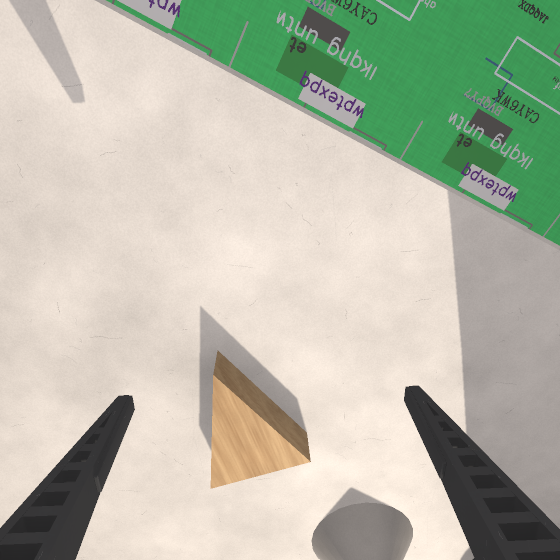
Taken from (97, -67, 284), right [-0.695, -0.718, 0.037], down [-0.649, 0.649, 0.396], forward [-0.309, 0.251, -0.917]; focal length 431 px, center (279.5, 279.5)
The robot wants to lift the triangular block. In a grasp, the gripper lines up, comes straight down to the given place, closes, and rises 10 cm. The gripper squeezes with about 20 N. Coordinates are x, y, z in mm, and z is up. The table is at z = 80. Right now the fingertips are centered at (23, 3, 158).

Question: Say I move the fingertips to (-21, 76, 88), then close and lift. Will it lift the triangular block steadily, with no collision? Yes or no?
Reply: Yes

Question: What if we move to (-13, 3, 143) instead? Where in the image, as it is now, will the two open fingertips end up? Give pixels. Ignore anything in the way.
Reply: (212, 428) and (444, 420)

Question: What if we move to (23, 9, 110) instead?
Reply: (152, 343) and (362, 337)

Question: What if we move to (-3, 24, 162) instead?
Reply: (149, 479) and (404, 469)

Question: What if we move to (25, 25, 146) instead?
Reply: (102, 412) and (348, 404)

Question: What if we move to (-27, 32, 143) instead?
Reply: (191, 481) and (410, 473)

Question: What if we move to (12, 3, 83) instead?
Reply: (190, 321) and (375, 316)

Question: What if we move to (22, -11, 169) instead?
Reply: (154, 401) and (448, 391)
